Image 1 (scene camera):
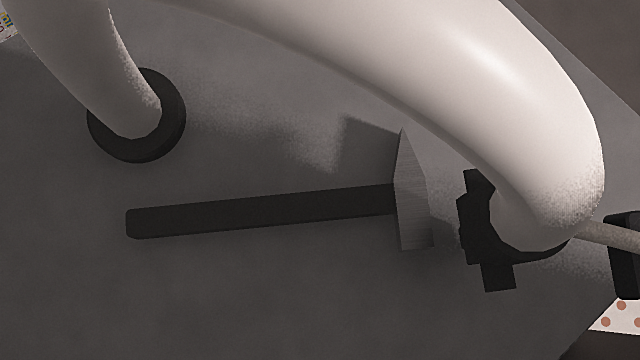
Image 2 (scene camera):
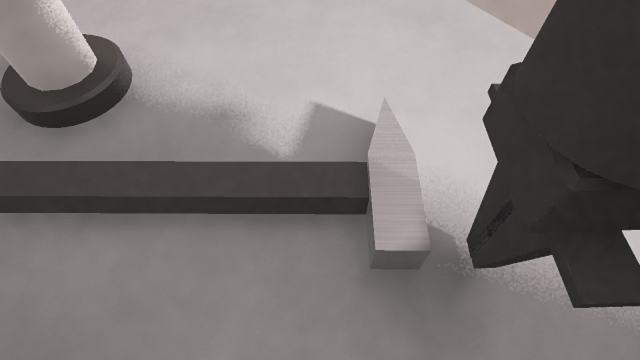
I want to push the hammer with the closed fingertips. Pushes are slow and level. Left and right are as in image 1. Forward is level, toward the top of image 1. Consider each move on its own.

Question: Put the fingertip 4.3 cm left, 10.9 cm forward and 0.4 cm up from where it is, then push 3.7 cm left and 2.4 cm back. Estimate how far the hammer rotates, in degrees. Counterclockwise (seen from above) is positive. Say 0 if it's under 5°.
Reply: 26

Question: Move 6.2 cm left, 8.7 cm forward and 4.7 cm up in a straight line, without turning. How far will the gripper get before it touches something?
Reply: All the way

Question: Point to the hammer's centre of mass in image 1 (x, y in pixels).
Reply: (391, 202)

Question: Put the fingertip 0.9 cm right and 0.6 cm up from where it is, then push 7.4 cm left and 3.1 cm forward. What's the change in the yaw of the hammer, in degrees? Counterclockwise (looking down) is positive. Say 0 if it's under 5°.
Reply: 0

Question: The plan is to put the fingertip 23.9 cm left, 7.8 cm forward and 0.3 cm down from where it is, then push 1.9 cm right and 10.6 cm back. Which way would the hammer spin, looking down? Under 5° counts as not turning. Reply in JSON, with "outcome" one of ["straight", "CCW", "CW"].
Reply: {"outcome": "CCW"}

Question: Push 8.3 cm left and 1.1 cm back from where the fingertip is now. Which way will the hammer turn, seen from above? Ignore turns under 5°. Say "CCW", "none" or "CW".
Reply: CW
